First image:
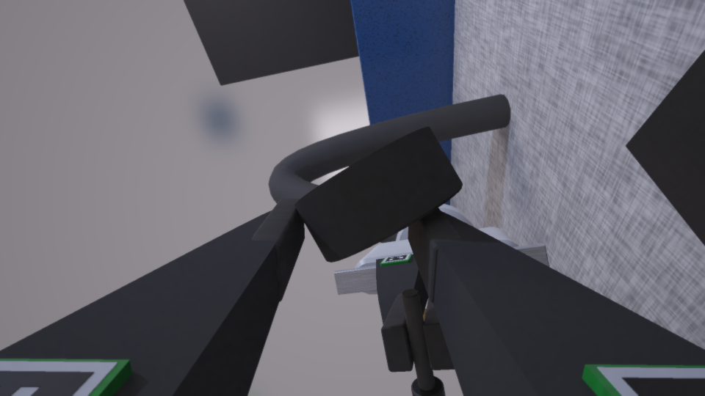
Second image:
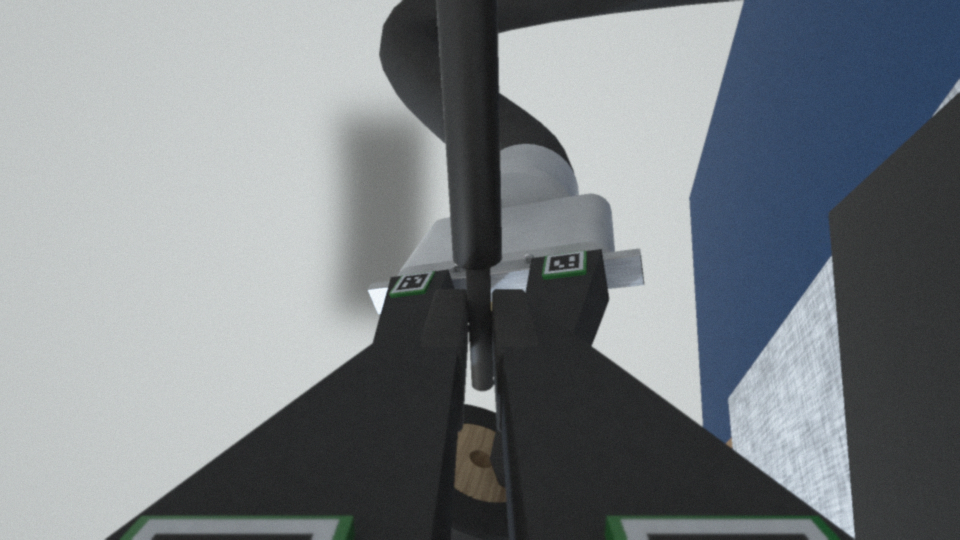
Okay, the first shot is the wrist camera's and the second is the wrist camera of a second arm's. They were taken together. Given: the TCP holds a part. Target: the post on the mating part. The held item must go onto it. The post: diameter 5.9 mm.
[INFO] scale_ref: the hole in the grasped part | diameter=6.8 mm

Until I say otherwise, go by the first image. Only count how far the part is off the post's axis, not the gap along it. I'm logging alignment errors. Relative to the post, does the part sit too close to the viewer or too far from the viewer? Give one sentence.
It sits too far from the viewer.

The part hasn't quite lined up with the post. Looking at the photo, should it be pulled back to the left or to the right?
It should be pulled back to the right.

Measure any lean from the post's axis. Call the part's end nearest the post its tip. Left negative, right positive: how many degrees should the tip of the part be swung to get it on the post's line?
-19°

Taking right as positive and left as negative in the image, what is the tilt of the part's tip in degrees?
19°

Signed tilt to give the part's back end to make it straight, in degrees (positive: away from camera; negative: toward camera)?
-9°

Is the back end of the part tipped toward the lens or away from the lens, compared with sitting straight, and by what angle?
Away from the lens, 9°

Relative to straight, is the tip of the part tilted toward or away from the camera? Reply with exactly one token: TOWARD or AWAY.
TOWARD
